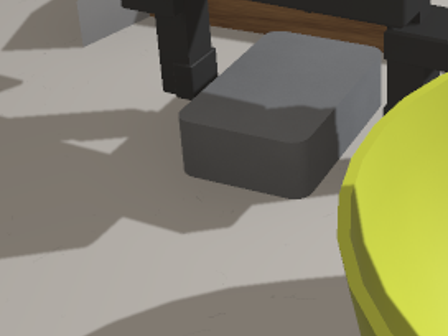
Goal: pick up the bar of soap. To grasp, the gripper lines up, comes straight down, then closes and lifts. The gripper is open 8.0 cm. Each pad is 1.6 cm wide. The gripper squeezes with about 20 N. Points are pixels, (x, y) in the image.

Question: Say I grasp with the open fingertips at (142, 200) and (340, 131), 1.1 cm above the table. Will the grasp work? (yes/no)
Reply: no
